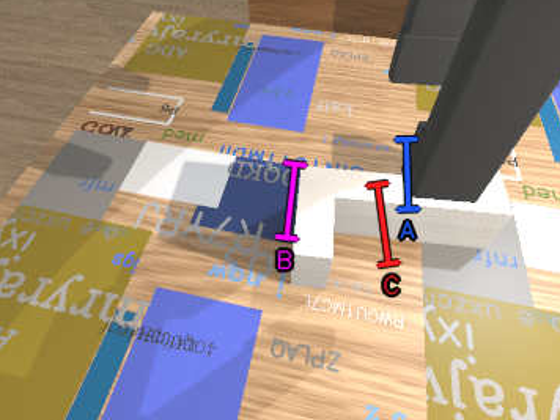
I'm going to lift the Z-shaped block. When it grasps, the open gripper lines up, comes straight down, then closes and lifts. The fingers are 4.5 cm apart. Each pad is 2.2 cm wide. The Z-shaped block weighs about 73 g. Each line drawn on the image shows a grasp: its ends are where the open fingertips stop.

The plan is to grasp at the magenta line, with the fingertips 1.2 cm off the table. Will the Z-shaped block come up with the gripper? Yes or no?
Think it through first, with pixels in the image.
Open fingertips: (286, 237) and (295, 164)
Way in: a finger hits the Z-shaped block at (313, 219).
Answer: No
